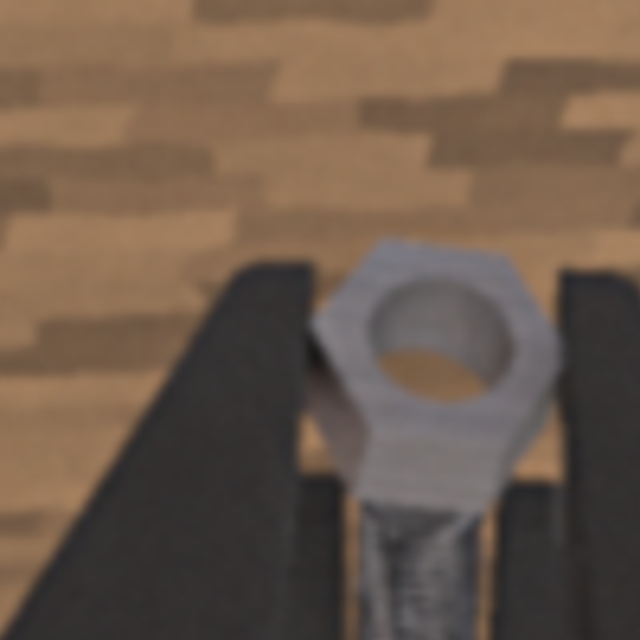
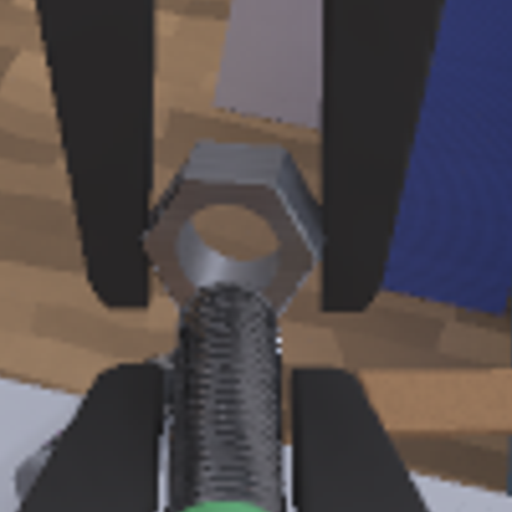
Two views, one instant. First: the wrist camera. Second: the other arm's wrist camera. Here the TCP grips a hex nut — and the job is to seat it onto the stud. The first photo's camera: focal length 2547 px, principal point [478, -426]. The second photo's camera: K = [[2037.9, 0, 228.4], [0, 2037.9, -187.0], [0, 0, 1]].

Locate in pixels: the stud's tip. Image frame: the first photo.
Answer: [421, 477]
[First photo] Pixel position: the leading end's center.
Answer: [421, 410]
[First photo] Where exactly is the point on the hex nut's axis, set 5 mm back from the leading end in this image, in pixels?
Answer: [436, 357]
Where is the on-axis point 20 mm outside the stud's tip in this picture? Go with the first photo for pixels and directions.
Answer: [427, 266]
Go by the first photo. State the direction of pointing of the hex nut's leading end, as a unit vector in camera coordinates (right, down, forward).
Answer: [-0.17, 0.79, 0.59]
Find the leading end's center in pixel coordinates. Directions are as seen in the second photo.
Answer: [228, 252]
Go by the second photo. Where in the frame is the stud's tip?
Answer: [228, 325]
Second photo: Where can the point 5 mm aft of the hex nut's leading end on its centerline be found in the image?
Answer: [237, 224]
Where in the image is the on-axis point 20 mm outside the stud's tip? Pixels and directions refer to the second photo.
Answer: [230, 208]
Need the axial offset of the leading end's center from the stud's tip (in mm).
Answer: 9 mm
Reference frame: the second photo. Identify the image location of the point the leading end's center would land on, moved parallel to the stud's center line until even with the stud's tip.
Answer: [227, 307]
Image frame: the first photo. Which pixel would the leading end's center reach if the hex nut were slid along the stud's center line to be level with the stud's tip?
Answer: [419, 500]
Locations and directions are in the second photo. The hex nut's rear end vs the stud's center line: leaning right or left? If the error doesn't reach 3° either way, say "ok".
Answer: Right
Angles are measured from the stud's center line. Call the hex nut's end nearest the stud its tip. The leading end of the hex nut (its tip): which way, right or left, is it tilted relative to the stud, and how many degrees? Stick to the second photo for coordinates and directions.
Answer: Left, 8°
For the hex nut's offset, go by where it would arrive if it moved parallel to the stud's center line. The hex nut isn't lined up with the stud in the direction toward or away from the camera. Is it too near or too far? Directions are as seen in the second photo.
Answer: Too near
